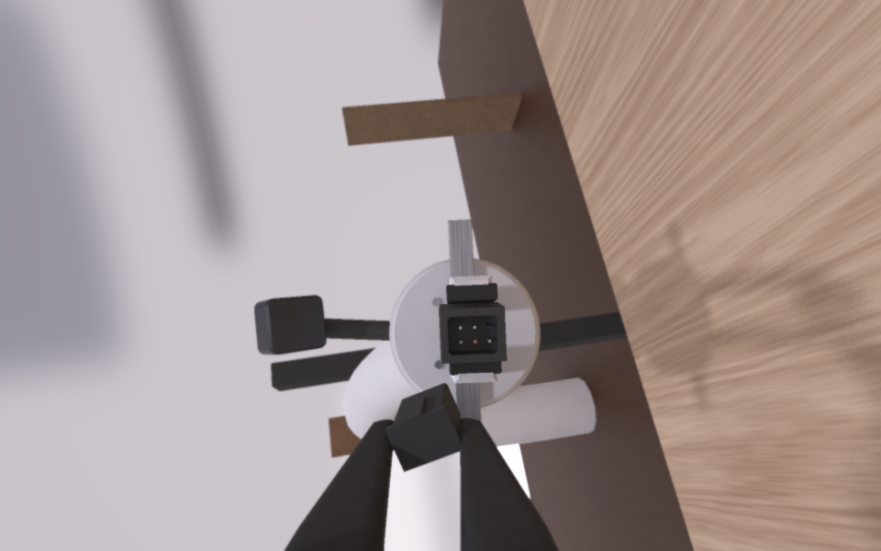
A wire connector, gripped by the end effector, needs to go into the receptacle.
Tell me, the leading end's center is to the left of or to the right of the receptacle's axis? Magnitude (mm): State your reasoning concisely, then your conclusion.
Leading end at (430, 408), receptacle at (472, 335)
Gap along the axis ≈ 5.6 mm
Pushed straight in, it lands at (431, 402)
Its miss has a component of 41.2 px to the left
Scale that way ≈ 3.45 px/mm
Offset = 41.2 / 3.45 = 11.9 mm
So: left, 11.9 mm

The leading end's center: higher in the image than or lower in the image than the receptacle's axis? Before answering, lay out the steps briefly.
Leading end at (430, 408), receptacle at (472, 335)
Gap along the axis ≈ 5.6 mm
Pushed straight in, it lands at (431, 402)
Its miss has a component of 67.7 px toward the bottom of the picture
Scale that way ≈ 3.45 px/mm
Offset = 67.7 / 3.45 = 19.6 mm
So: lower

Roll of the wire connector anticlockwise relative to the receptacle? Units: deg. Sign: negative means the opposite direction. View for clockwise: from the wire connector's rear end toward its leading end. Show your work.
Across its leading end, its midline runs from (407, 417) to (454, 399)
Matched to the receptacle, that would run from (405, 408) to (456, 407)
So it's rolled about 20° anticlockwise
So: 20

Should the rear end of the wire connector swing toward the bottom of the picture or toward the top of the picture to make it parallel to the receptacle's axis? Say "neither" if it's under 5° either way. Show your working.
Leading end at (430, 408)
10 mm back along its center line: (427, 423)
If it were straight, that would be at (429, 418)
The difference has a component of 4.8 px toward the bottom of the picture
At about 3.87 px/mm, that's 4.8 / 3.87 = 1.2 mm
Its rear end leans asin(1.2 / 10) = 7° that way, so its leading end points toward the top of the picture
So: up

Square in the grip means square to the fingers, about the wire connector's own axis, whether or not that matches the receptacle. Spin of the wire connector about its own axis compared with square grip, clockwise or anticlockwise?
anticlockwise

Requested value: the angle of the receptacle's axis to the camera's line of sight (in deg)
8°

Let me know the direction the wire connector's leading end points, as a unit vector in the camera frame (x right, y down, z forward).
[0.06, -0.13, 0.99]

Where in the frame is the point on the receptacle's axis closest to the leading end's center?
(473, 337)
